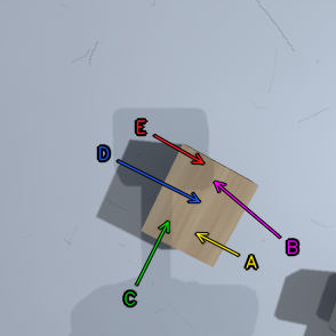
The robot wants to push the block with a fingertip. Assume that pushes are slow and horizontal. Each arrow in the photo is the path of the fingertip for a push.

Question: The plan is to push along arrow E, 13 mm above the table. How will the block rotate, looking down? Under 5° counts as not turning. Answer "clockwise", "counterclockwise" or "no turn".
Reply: clockwise

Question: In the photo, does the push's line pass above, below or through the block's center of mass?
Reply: Above it

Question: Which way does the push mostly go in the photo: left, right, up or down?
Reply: right

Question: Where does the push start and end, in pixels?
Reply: From (154, 135) to (202, 162)
